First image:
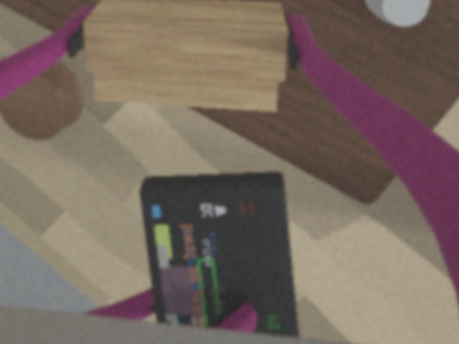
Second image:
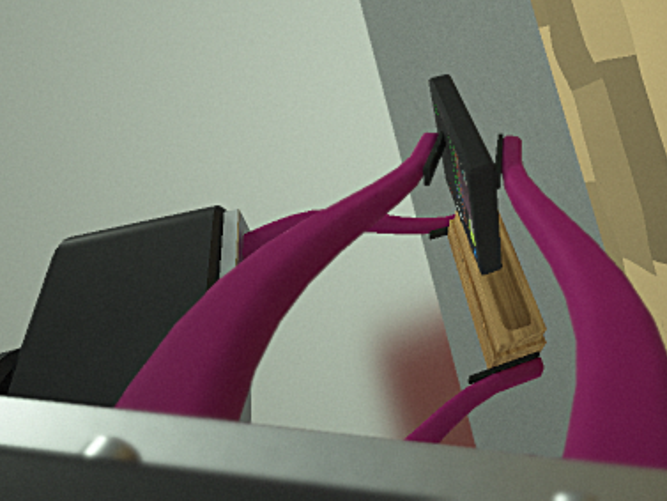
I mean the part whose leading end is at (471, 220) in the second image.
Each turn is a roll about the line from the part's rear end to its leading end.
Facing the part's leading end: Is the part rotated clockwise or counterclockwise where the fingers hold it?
clockwise
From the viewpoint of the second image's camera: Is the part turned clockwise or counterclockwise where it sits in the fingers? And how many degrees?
counterclockwise, 24°
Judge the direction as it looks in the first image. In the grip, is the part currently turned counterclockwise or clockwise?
clockwise
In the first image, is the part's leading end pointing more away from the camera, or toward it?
toward
